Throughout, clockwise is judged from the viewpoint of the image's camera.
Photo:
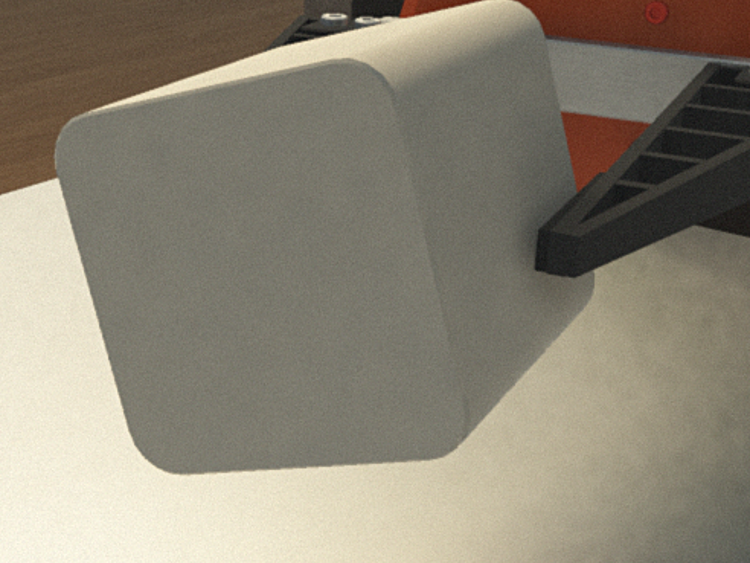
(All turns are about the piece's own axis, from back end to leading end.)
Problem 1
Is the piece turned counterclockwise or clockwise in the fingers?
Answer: Counterclockwise
